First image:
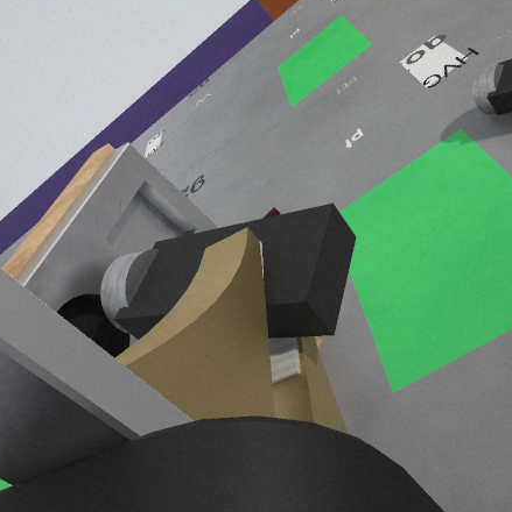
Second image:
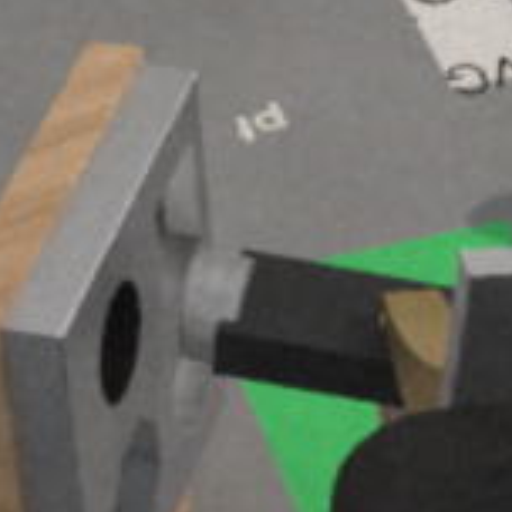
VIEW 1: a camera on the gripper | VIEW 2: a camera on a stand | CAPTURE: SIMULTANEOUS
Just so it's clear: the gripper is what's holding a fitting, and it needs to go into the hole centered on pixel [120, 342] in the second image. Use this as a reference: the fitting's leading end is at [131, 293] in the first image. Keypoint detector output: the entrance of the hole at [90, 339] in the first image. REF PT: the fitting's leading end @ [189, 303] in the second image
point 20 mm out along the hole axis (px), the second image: [231, 359]
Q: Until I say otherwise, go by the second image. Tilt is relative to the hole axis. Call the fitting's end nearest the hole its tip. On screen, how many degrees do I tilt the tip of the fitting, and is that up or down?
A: 2.2°, down
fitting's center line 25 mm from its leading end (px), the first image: [205, 283]
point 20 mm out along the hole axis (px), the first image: [133, 336]
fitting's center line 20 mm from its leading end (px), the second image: [302, 324]
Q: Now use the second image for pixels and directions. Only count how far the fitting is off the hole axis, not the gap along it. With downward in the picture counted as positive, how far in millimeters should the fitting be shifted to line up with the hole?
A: +8.5 mm
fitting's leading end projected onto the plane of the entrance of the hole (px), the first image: [113, 296]
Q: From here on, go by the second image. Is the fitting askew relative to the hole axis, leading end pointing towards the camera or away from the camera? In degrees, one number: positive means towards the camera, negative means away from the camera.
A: 8.2
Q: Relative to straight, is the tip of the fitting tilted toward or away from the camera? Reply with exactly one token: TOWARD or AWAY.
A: TOWARD
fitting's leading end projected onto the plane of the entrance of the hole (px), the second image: [141, 296]
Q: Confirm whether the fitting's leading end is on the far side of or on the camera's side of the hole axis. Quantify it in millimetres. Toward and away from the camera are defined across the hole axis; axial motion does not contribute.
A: 8.8 mm to the far side
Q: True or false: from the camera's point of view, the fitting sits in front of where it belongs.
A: False
